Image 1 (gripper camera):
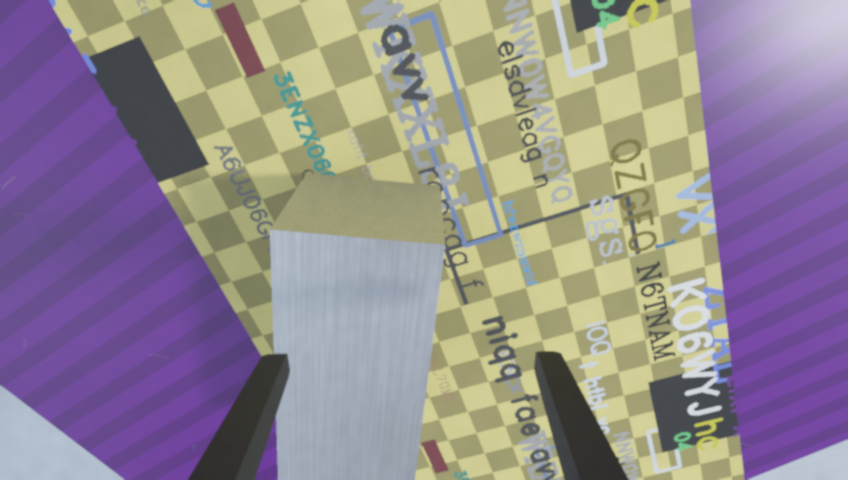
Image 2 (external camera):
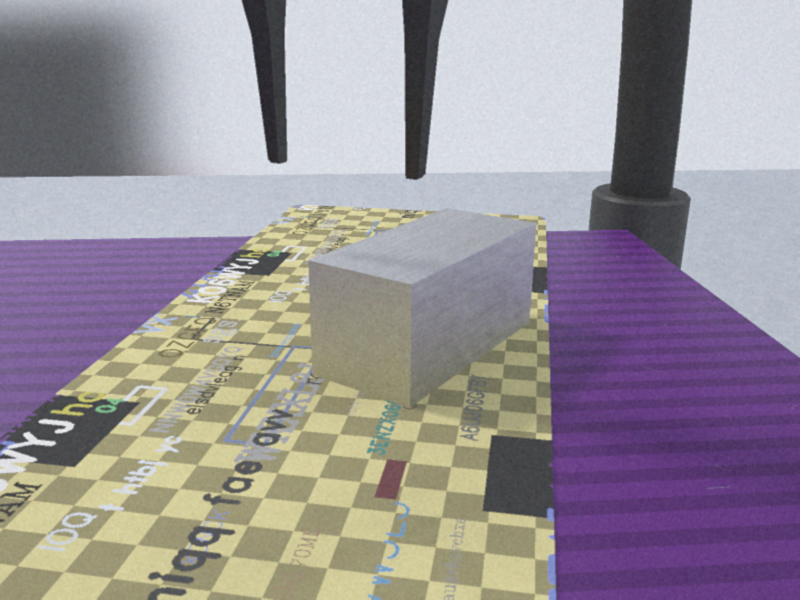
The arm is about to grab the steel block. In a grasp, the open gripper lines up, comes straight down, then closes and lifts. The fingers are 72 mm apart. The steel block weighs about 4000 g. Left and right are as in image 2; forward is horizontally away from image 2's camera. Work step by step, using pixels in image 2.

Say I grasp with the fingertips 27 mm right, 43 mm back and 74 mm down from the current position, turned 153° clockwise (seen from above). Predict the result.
Open fingertips: (320, 343) and (474, 346)
Their height above the table: 33 mm
Way in: clear.
The fingers overlap it by 30 mm from their tips.
They meet a corner or a slope.
That's too steep for friction to hold.
Answer: It slips out as the fingers close.
